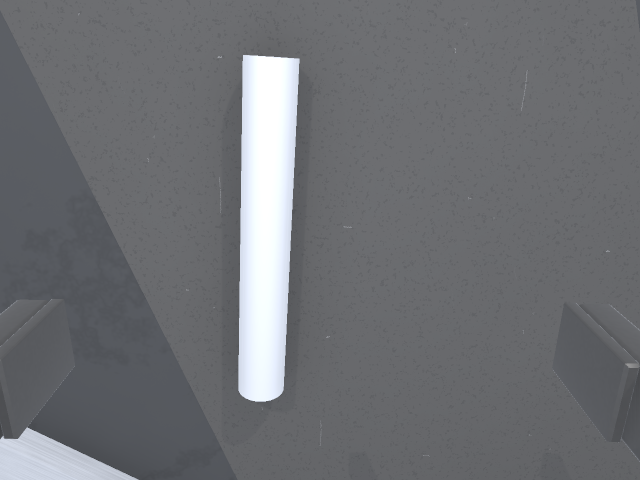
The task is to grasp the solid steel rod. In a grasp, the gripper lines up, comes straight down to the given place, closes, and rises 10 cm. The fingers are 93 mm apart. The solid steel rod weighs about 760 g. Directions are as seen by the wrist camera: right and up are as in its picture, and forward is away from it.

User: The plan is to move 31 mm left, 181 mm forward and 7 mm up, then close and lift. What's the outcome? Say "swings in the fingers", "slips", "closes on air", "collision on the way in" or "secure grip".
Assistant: secure grip

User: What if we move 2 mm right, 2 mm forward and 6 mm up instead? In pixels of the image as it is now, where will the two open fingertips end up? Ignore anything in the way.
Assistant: (88, 297) and (564, 300)

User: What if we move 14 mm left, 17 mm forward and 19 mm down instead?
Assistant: (46, 403) and (460, 406)

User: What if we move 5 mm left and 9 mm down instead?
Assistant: (46, 378) and (532, 381)

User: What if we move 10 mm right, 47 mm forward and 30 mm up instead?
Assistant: (186, 197) and (515, 200)
